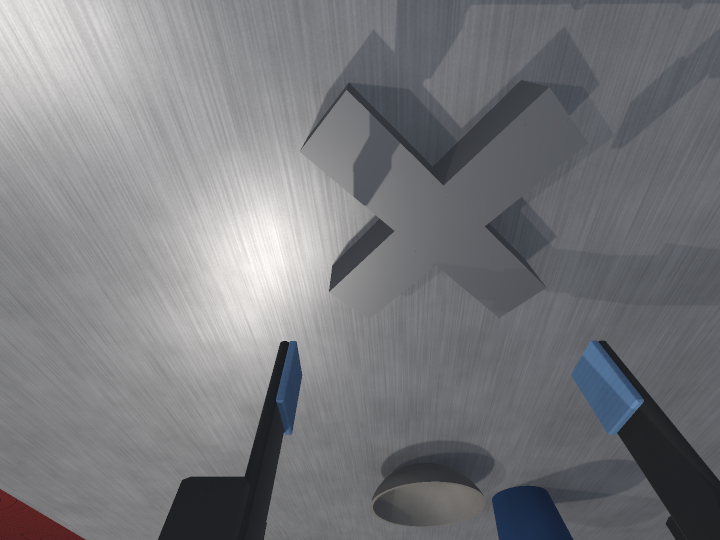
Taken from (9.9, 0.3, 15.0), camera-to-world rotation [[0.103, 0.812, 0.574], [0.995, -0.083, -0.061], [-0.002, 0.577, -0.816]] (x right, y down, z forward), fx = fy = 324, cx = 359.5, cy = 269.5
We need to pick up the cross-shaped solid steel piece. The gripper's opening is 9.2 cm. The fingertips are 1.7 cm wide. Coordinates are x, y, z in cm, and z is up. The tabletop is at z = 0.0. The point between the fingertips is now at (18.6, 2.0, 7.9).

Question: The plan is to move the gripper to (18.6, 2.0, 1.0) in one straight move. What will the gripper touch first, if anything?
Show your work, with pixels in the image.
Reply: Path of the gripper's tip: (439, 357) to (412, 247)
Height above the table: 7.9 cm to 1.0 cm
After 5.6 cm, a finger hits the cross-shaped solid steel piece at (516, 257).
Answer: The cross-shaped solid steel piece

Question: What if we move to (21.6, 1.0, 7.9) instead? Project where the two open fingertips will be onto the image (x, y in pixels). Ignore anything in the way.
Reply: (291, 410) and (531, 410)

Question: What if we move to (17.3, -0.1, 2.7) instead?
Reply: (265, 245) and (473, 245)

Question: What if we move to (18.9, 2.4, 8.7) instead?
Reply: (311, 381) and (604, 381)

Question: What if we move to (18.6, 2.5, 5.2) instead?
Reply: (323, 302) and (556, 302)

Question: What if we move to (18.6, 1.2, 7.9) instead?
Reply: (277, 359) and (556, 359)

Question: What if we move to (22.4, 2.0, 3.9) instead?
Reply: (327, 343) and (512, 342)

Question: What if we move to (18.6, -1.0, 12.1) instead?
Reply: (144, 511) and (545, 512)

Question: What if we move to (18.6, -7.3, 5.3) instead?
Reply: (88, 321) and (310, 321)
